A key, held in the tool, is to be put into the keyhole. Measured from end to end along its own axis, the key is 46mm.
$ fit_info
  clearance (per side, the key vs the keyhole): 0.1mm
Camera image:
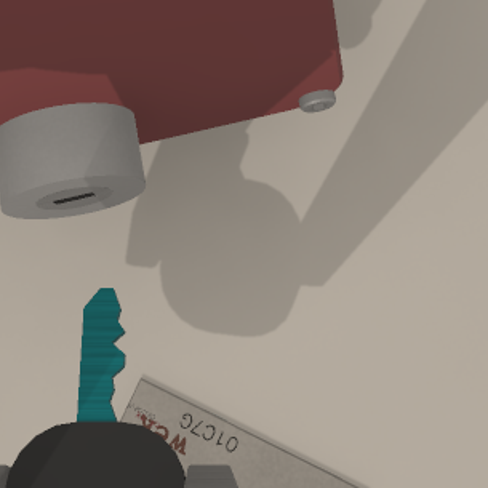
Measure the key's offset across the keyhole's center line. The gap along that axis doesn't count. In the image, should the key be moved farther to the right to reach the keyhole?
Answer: No
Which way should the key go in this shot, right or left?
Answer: It should go left.
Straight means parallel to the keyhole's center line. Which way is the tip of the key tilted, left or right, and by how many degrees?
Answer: Right, 12 degrees
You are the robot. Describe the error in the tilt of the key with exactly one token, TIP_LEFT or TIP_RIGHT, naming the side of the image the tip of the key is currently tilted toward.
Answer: TIP_RIGHT
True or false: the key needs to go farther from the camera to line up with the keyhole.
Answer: True
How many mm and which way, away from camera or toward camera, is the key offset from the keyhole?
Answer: 7 mm toward the camera.
